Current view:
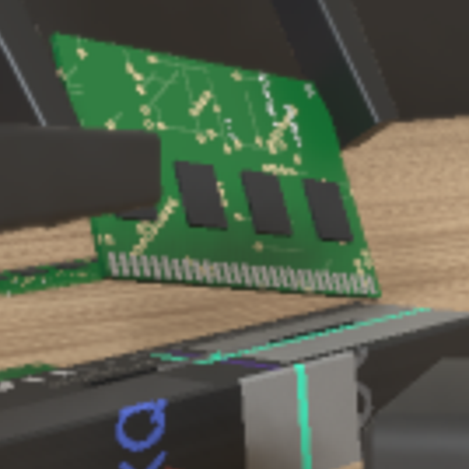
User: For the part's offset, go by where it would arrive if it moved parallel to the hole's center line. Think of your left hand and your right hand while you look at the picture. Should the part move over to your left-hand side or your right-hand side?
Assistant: It should move over to the left-hand side.
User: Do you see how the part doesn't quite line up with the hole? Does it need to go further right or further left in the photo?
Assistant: It needs to go further left.
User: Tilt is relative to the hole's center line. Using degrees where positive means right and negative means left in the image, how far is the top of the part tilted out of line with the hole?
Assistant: -9°
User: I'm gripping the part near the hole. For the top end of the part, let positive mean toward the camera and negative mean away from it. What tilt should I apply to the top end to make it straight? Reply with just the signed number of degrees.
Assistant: 30
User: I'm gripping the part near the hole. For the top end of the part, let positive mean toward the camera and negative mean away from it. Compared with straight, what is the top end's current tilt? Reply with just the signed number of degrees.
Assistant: -30
